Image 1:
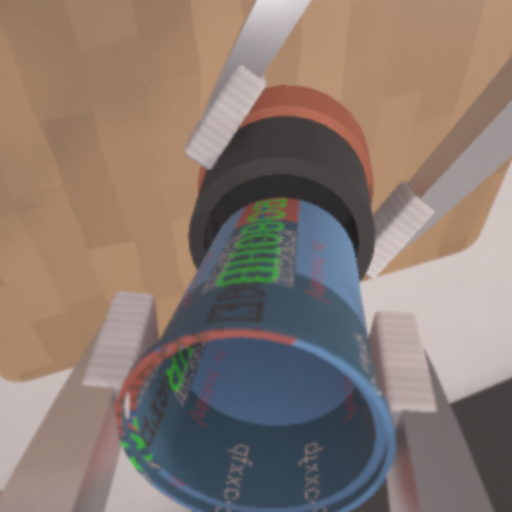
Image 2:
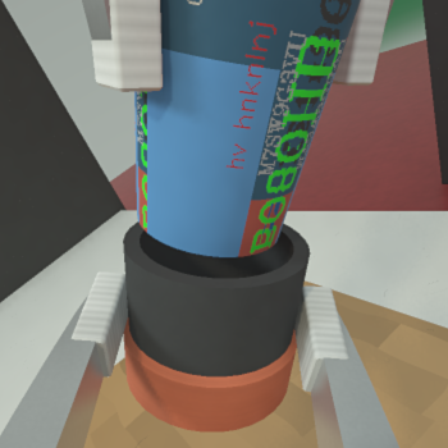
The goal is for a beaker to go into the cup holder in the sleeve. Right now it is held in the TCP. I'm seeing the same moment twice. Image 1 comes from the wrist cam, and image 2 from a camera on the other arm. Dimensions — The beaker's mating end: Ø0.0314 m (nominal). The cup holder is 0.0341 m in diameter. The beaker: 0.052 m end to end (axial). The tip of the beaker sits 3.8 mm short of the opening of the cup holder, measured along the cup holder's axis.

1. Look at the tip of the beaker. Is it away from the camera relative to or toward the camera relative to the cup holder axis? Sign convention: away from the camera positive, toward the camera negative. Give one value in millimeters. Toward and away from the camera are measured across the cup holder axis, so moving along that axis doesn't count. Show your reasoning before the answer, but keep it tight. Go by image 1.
Image 1: tip at (282, 266), cup holder at (280, 246)
Image 2: tip at (208, 220), cup holder at (216, 240)
Let g be the gap along the axis, d the offset away from image 1's camera, and s the offset to the right in image 1
s ≈ 0.7 mm
In image 1 it looks 4.2 mm out along the axis: 0.54 g + 0.84 d = 4.2
In image 2 it looks 4.2 mm out along the axis: 0.91 g + 0.35 d - 0.23 s = 4.2
Solving: g = 3.8 mm, d = 2.5 mm
=> +2.5

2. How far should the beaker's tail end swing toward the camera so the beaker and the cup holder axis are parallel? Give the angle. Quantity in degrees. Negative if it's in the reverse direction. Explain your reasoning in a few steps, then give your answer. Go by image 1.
If it were straight, the beaker would be seen about 35° from end-on
It's seen about 30° from end-on
Its tail end leans 35 - 30 = 5° toward the camera, so its tip points away from the camera
=> -5

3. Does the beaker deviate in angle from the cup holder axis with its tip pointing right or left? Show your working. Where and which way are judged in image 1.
Tip at (282, 266)
50 mm back along its center line: (253, 432)
If it were straight, that would be at (269, 454)
The difference has a component of 17.7 px left
At about 6.68 px/mm, that's 17.7 / 6.68 = 2.6 mm
Its tail end leans asin(2.6 / 50) = 3° that way, so its tip points right
=> Right

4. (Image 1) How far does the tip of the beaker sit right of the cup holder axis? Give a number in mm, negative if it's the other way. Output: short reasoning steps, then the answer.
Tip at (282, 266), cup holder at (280, 246)
Gap along the axis ≈ 3.8 mm
Pushed straight in, it lands at (283, 256)
Its miss has a component of 3.3 px right
Scale that way ≈ 4.51 px/mm
Offset = 3.3 / 4.51 = 0.7 mm
=> +0.7
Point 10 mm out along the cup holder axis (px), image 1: (278, 273)
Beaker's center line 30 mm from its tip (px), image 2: (233, 65)
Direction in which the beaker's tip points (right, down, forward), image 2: [-0.14, 0.80, 0.59]
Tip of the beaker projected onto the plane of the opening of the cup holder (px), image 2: (208, 236)

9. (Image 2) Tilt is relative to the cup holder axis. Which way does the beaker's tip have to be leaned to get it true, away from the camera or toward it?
Toward

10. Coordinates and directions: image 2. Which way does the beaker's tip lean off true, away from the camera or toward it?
Away
